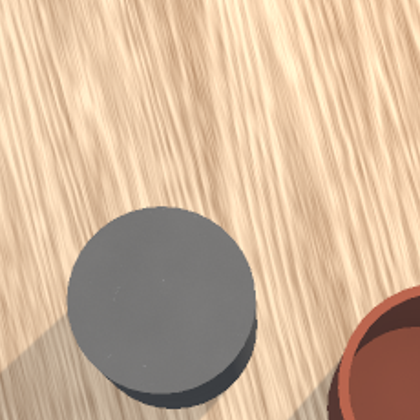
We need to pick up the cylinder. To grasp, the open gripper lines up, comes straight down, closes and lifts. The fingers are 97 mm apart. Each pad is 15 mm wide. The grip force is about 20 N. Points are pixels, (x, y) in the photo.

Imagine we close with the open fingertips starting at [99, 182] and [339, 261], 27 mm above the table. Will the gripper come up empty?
Yes.
